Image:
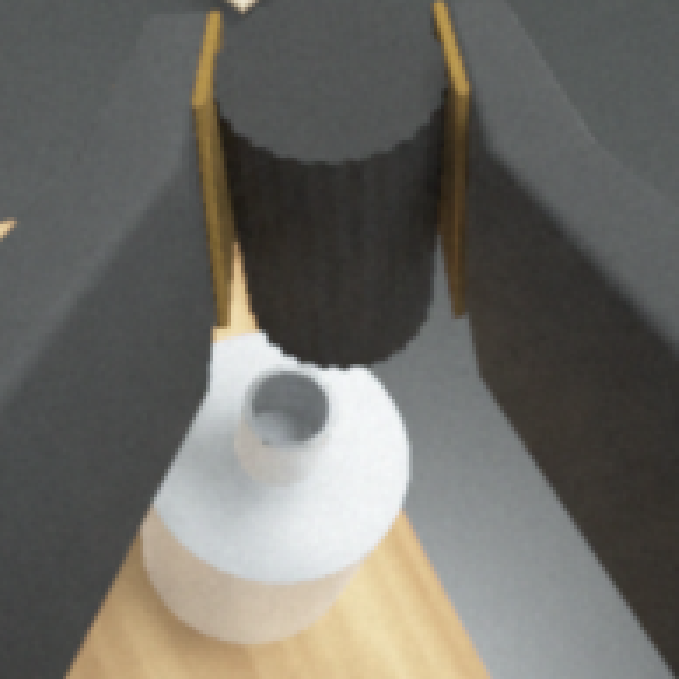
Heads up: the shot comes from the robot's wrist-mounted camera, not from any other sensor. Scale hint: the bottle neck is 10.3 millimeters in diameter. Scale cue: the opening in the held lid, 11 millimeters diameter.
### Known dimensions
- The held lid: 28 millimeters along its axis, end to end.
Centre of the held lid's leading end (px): [340, 289]
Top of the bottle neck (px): [291, 406]
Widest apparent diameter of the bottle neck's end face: 96 px
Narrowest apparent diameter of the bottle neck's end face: 87 px
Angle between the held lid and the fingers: 68°
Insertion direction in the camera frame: [-0.18, 0.60, 0.78]
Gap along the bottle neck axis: 28.8 mm
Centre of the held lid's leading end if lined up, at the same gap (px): [329, 286]
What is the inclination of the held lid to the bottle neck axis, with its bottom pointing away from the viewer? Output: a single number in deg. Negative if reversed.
-2
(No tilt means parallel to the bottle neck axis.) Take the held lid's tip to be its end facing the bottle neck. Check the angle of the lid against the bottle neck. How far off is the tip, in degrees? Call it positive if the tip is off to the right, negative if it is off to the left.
+11°
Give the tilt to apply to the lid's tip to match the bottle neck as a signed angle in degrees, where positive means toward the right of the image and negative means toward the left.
-11°
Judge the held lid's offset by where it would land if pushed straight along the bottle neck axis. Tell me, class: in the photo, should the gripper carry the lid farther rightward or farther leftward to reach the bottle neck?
It should carry it farther leftward.
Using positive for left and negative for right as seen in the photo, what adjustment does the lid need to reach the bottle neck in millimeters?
+0.9 mm
